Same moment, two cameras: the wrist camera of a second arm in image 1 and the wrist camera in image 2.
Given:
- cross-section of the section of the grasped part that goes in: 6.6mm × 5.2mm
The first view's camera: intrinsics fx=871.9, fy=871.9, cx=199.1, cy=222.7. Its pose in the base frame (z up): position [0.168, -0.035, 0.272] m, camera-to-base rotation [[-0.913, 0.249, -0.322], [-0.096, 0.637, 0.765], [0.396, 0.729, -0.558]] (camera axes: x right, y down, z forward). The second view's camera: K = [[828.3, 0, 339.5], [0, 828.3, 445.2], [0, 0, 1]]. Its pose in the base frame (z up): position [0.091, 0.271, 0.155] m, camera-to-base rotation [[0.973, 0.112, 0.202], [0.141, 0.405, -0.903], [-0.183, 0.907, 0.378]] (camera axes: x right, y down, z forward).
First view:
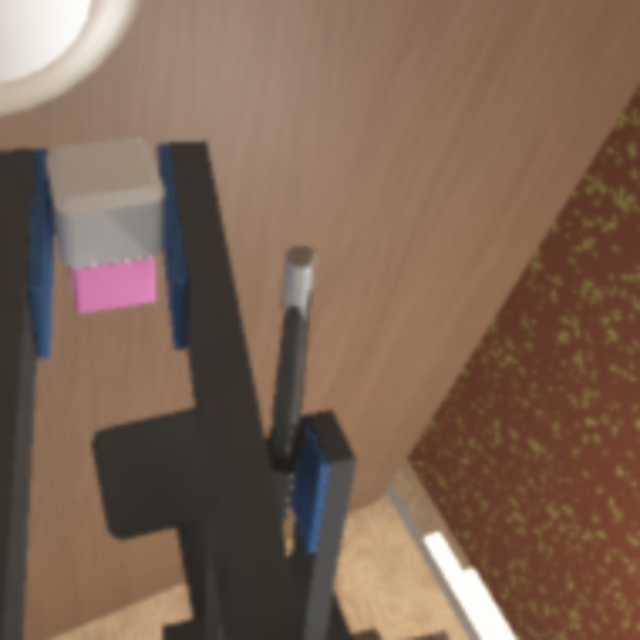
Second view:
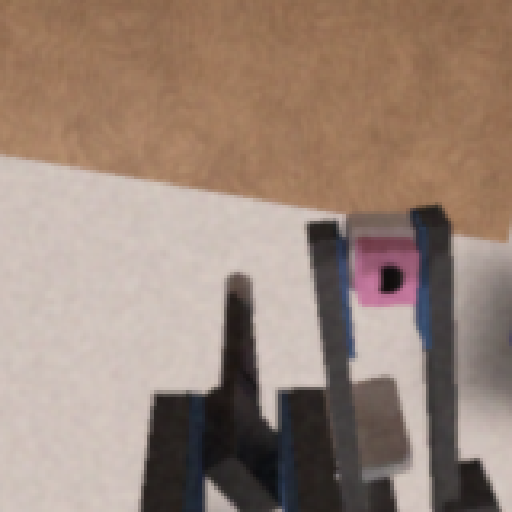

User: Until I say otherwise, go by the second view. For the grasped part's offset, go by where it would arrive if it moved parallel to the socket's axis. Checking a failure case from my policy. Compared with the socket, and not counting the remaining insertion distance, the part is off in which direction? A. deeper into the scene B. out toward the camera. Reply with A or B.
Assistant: B
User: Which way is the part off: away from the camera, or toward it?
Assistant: toward
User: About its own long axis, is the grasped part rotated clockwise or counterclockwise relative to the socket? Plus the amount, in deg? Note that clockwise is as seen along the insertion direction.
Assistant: Hard to tell from this view: somewhere between 8° counterclockwise and 36° counterclockwise. A closer look or another angle would help.
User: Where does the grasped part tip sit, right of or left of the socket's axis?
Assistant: left
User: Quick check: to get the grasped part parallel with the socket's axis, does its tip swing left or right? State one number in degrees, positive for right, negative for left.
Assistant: -1
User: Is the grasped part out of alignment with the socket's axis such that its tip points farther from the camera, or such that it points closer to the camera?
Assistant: closer
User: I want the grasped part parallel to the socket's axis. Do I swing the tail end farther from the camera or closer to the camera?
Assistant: closer
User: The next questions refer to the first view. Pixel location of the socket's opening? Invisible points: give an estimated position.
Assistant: (110, 279)
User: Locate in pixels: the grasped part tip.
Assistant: (302, 256)
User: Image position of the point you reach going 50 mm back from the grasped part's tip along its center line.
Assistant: (284, 440)
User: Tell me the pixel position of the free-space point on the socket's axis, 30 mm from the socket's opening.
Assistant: (117, 391)
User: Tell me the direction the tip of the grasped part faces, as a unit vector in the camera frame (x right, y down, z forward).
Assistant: [0.01, -0.80, -0.59]
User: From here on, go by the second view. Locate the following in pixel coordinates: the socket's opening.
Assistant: (388, 279)
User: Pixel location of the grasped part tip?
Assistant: (238, 285)
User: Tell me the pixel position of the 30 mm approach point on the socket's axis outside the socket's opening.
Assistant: (411, 339)
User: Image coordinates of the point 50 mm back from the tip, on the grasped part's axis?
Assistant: (241, 418)
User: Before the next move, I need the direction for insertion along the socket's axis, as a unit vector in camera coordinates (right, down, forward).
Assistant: [-0.10, -0.57, 0.82]
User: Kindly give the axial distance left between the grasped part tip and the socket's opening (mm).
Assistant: 1 mm
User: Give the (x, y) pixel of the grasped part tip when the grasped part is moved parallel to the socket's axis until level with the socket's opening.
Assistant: (238, 283)
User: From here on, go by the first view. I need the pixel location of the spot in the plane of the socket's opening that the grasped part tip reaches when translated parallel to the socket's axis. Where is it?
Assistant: (303, 251)
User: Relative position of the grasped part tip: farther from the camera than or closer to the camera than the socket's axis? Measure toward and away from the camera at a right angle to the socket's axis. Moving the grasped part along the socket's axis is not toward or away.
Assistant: farther
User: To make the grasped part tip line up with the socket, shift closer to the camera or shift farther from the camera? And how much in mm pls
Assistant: closer, 9 mm
